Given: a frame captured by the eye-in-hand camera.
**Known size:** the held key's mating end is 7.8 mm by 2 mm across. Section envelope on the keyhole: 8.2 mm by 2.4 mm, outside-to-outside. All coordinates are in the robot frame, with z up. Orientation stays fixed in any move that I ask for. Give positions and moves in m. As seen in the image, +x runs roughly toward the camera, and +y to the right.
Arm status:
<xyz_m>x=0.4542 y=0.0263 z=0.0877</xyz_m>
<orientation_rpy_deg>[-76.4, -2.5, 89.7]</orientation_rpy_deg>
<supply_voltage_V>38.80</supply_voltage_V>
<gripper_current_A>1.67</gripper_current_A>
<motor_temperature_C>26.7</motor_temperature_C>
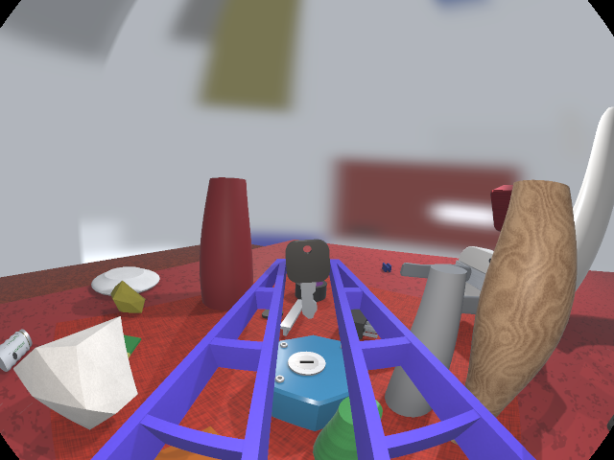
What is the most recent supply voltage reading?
38.80 V

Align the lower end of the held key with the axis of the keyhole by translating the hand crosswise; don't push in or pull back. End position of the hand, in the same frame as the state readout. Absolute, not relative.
x=0.4505 y=0.0264 z=0.0877
